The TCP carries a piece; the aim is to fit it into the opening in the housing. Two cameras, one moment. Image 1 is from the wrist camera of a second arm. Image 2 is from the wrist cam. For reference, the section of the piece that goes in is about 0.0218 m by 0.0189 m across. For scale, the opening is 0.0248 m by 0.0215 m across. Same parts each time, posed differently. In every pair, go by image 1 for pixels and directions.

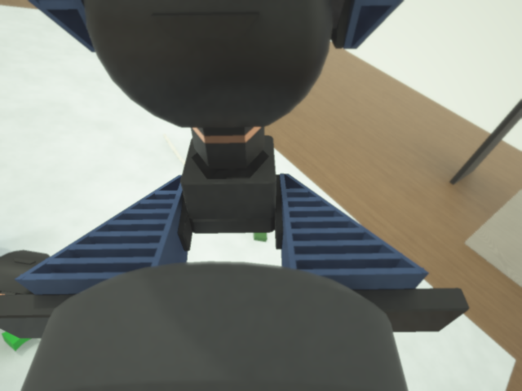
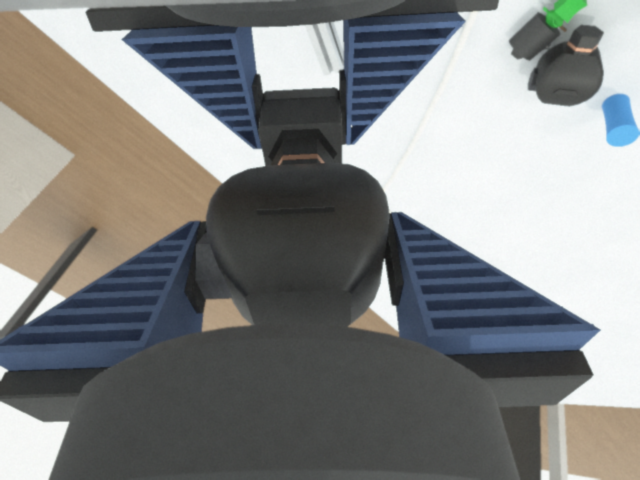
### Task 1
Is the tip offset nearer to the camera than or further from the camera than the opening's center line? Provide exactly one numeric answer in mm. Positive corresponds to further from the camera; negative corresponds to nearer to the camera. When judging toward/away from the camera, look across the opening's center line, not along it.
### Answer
0
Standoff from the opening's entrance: 3 mm

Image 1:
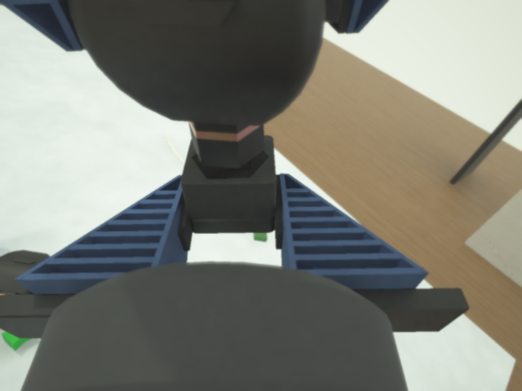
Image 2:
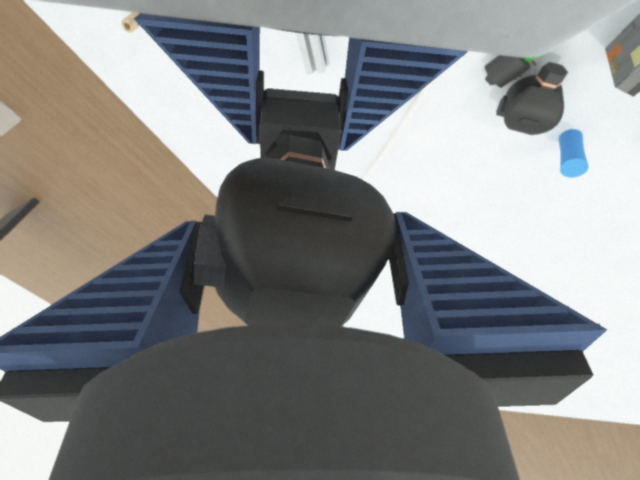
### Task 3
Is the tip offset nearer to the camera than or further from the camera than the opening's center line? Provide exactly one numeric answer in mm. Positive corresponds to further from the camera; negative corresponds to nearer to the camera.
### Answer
-3
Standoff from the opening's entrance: 5 mm
